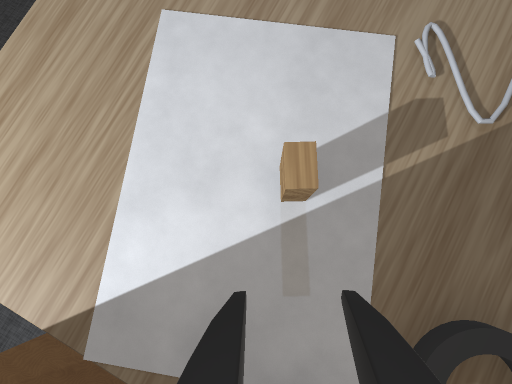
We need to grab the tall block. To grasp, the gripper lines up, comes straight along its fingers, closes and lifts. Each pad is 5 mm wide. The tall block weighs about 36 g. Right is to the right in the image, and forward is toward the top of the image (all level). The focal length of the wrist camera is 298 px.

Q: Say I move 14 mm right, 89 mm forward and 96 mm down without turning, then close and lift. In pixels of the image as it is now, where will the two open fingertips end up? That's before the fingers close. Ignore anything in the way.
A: (274, 148) and (323, 147)

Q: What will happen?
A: It's held firmly, and lifts cleanly.
